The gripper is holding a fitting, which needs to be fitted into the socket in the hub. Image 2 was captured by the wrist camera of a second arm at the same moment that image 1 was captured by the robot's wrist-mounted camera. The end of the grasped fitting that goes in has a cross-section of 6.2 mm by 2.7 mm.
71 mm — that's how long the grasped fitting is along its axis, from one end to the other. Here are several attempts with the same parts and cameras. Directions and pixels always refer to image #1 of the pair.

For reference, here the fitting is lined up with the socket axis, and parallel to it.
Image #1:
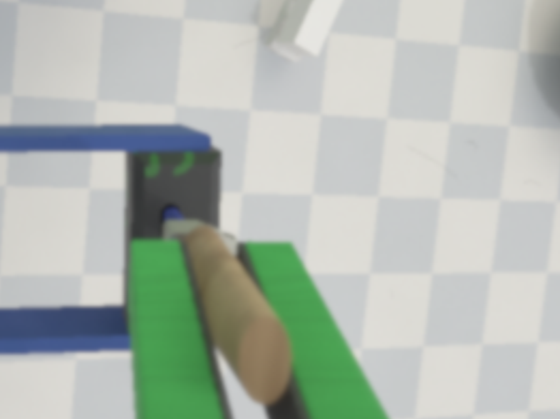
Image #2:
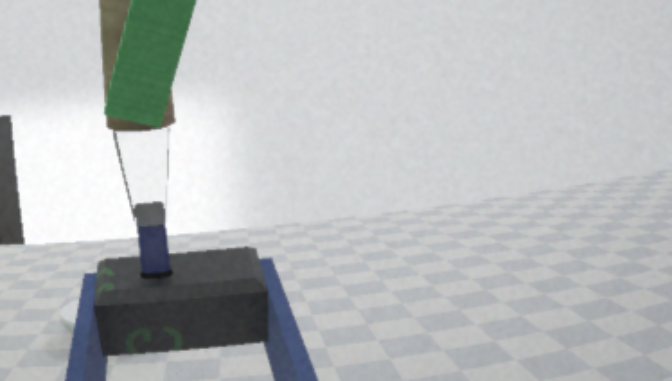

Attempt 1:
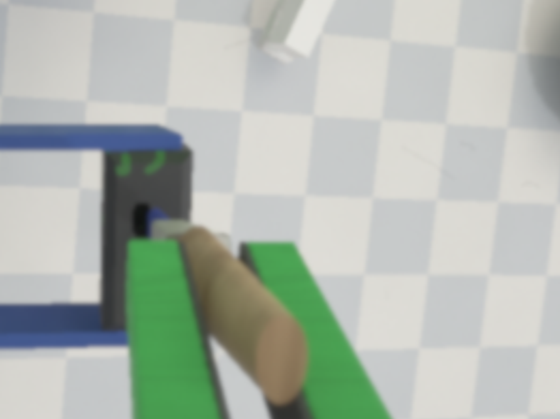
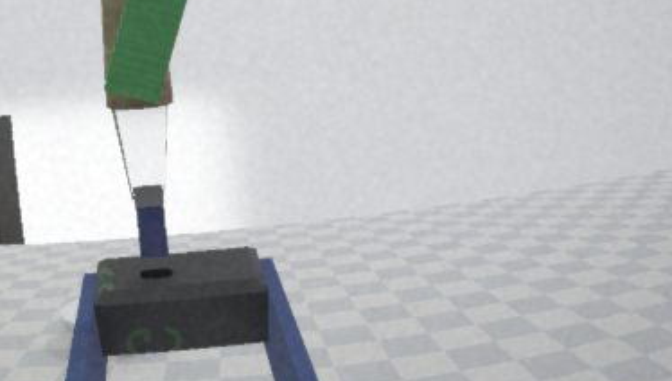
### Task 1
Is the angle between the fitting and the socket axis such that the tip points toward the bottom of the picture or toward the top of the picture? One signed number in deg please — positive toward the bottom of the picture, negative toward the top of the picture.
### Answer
0

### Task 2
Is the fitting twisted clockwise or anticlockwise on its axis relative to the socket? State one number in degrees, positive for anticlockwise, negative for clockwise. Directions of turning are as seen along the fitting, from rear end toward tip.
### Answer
0

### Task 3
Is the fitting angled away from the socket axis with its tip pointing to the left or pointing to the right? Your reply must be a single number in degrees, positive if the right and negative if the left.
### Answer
-5
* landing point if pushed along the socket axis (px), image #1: (153, 220)
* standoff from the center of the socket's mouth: 3.3 mm
